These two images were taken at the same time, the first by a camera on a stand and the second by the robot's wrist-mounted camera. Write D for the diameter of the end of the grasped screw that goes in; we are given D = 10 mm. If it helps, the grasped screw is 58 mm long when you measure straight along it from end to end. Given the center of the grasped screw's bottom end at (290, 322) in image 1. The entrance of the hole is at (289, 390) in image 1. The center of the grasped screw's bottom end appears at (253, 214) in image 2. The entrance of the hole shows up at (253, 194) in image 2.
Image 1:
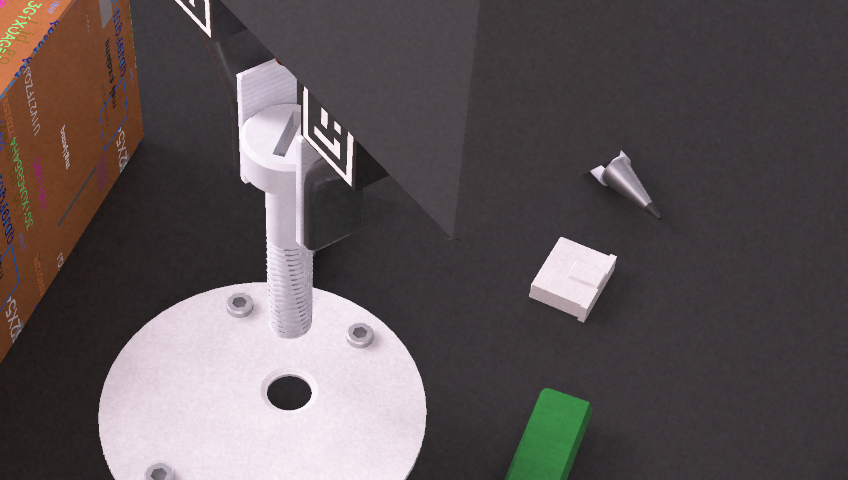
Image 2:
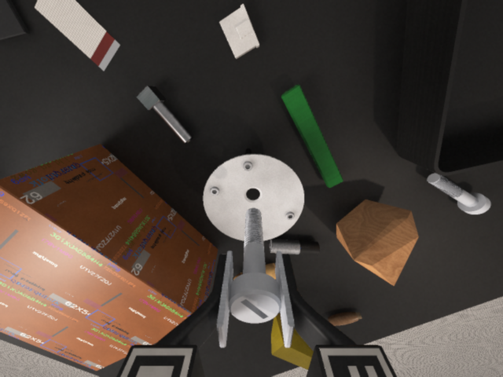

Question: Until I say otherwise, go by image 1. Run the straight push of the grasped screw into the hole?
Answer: Yes. It's lined up and straight, so guide it straight in.
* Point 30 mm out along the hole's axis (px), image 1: (288, 309)
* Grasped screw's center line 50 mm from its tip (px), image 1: (289, 164)
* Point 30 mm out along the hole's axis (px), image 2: (253, 219)
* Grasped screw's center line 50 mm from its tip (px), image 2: (254, 287)
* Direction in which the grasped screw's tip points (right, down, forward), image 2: [0.00, -0.46, 0.89]
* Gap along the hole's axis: 2.5 cm
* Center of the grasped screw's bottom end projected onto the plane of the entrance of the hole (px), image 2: (253, 194)
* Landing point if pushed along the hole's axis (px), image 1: (290, 389)
